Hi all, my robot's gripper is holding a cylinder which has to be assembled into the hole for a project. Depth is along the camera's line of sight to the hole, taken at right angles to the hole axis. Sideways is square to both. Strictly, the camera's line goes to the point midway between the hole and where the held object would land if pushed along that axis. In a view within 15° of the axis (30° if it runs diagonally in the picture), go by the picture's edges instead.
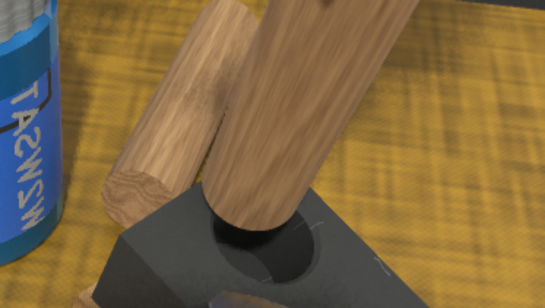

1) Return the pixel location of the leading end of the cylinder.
[251, 186]

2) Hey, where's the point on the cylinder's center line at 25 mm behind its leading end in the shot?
[283, 120]

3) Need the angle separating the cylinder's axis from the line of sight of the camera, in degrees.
35

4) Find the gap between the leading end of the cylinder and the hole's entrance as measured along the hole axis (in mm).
5.8

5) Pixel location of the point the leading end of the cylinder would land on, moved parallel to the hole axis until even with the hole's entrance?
[241, 201]

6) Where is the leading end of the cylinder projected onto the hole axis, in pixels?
[276, 219]

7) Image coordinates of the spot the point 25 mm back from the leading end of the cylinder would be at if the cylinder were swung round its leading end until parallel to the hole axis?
[296, 114]

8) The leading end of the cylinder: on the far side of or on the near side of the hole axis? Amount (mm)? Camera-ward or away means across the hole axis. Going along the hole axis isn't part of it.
4.0 mm to the far side

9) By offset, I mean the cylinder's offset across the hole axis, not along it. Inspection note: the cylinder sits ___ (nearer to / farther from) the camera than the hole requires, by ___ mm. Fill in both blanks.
Farther from, 4.0 mm

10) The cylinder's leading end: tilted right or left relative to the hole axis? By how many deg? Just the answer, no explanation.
4 degrees right

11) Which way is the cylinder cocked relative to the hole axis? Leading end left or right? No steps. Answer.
right

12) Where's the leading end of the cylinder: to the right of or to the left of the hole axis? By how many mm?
8.8 mm left

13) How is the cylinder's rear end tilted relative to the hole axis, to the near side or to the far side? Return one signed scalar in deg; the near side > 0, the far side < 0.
8

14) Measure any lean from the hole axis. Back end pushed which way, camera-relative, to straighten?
Away from the camera.

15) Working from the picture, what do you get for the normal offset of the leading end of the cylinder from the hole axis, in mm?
9.7
